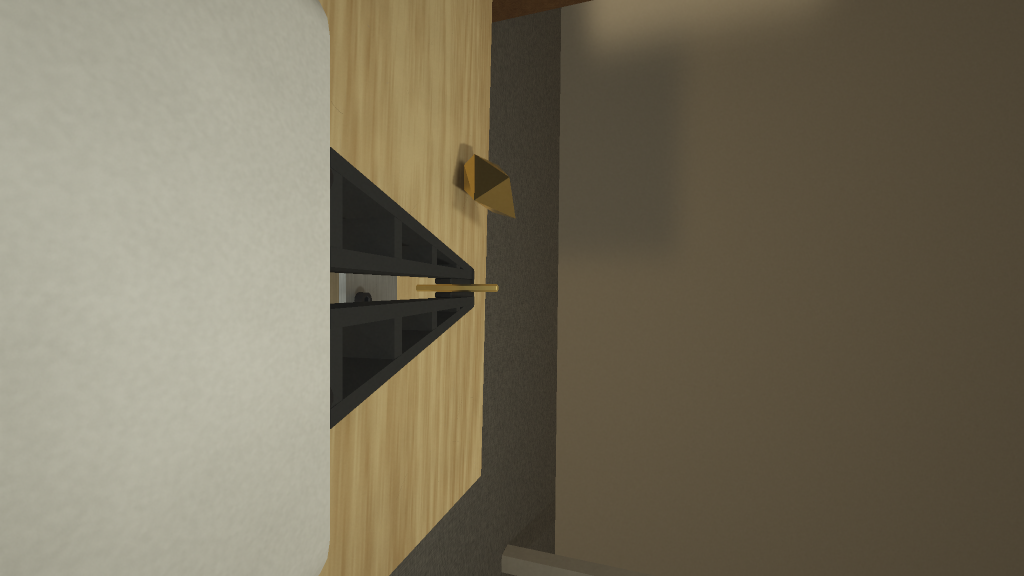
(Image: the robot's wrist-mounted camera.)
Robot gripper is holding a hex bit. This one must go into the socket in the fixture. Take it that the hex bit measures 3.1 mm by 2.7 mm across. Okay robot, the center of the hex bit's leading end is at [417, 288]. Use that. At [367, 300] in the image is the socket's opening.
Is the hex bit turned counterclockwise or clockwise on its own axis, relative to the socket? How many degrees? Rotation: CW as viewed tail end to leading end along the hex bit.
Hard to tell from this view: probably between 12 degrees clockwise and 42 degrees counterclockwise. I'd look again from closer, or from another side.
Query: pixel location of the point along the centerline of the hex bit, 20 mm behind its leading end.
[462, 288]
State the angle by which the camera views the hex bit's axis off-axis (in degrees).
63
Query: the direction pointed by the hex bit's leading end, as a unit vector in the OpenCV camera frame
[-0.98, 0.00, 0.22]
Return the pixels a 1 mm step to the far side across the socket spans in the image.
1.4
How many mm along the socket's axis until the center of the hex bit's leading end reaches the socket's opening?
23 mm
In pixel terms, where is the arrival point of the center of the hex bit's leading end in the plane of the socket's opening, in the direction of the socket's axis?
[367, 288]
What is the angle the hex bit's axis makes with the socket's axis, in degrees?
0
